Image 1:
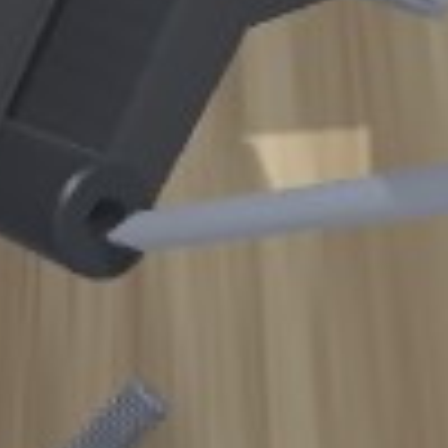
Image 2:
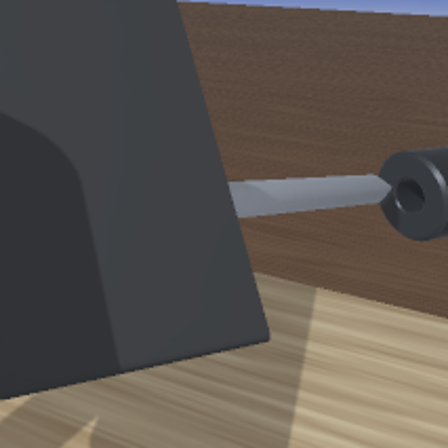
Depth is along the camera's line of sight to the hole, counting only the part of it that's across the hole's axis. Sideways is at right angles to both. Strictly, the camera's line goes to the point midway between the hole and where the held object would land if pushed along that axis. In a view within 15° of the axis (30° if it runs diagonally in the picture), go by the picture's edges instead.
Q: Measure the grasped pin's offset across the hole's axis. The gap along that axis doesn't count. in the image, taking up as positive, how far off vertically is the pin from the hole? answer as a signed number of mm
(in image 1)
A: -1.0 mm
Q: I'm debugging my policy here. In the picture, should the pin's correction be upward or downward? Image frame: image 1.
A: Upward
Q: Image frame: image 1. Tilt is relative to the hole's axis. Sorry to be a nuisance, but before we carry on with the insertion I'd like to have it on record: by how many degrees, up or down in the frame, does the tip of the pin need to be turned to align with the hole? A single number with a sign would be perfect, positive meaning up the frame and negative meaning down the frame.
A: +20°
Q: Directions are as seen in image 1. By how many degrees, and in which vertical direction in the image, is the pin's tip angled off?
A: 20° down
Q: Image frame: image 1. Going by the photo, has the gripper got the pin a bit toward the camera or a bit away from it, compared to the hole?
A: A bit toward the camera, 0.8 mm.
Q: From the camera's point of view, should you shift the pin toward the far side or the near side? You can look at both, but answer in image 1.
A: The far side
